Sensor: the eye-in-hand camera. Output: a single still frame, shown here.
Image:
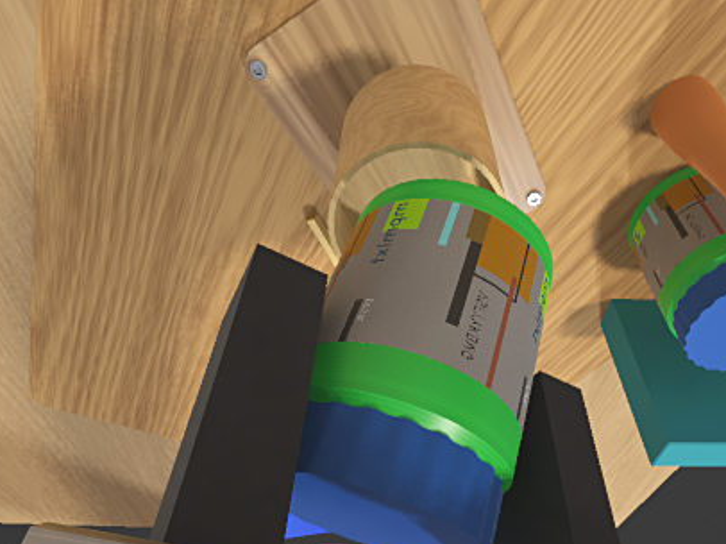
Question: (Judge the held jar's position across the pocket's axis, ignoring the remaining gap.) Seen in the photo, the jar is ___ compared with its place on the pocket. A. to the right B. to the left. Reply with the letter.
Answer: A
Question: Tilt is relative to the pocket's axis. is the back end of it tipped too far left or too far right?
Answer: left
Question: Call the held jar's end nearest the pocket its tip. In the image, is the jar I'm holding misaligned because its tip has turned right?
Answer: Yes
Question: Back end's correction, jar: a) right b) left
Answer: a
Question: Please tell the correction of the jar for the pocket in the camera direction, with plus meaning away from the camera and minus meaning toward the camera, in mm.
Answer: +11 mm
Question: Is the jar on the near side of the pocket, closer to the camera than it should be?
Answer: Yes
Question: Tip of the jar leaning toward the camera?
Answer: Yes
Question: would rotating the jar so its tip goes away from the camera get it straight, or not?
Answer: yes
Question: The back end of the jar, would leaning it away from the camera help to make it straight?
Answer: No
